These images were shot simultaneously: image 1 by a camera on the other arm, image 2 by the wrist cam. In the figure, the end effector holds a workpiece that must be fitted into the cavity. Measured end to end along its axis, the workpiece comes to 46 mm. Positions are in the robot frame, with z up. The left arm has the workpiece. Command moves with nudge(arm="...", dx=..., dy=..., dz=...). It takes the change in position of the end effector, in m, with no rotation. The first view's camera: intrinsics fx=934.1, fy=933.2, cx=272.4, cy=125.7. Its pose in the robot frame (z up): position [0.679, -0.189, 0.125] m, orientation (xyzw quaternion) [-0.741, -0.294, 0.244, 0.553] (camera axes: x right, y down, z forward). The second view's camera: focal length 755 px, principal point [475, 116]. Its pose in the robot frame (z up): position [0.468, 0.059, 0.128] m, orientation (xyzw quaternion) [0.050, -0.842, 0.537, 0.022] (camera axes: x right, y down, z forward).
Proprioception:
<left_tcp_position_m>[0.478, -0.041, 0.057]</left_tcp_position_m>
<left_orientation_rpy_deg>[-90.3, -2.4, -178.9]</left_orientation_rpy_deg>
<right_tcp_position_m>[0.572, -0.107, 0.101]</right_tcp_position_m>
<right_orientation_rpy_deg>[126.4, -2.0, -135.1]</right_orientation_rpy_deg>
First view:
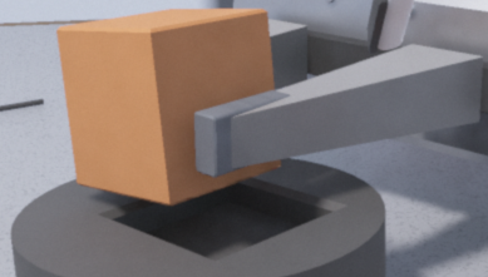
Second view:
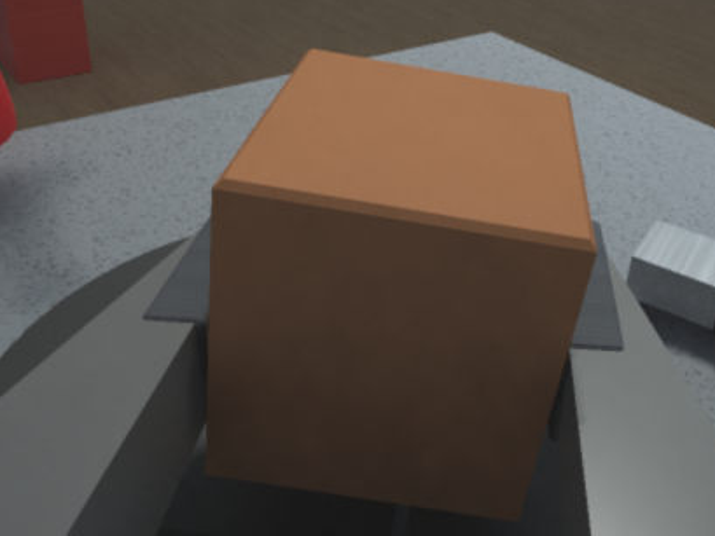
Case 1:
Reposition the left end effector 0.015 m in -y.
nudge(arm="left", dx=0.000, dy=-0.015, dz=0.000)
